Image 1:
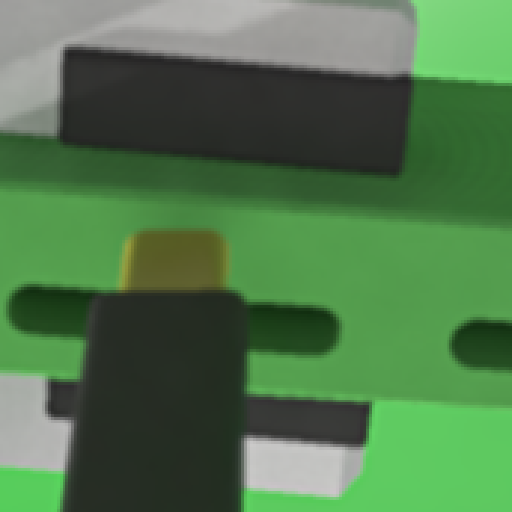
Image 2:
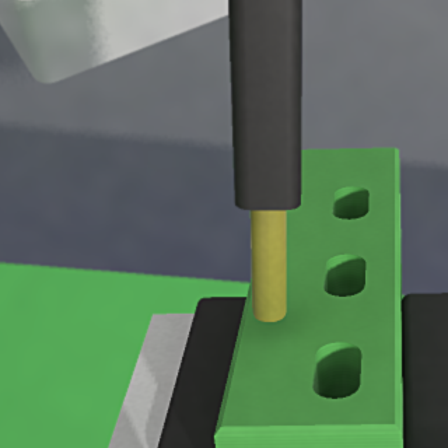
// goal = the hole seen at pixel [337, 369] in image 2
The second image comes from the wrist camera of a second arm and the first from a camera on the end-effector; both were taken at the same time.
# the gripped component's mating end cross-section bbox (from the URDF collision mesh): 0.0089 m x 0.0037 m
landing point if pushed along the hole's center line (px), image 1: [178, 236]
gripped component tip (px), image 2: [269, 301]
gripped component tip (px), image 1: [177, 247]
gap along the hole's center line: 0.0026 m
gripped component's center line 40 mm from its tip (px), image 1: [154, 495]
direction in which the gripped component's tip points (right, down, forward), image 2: [-0.05, 0.84, 0.55]
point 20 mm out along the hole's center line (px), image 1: [46, 410]
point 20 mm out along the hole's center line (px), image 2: [326, 194]
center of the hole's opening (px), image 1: [63, 312]
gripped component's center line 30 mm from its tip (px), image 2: [266, 33]
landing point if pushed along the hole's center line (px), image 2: [271, 321]

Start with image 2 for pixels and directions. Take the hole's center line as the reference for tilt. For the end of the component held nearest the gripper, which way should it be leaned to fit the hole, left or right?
left

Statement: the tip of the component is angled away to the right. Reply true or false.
false

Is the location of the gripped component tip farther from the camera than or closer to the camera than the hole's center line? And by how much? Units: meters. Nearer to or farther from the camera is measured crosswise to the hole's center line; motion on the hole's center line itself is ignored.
farther, 0.0104 m

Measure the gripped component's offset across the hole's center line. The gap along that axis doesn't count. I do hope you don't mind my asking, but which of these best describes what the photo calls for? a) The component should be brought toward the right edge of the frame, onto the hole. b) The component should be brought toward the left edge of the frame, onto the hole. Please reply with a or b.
a

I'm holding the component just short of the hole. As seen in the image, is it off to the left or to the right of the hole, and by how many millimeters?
To the left, 6.6 mm
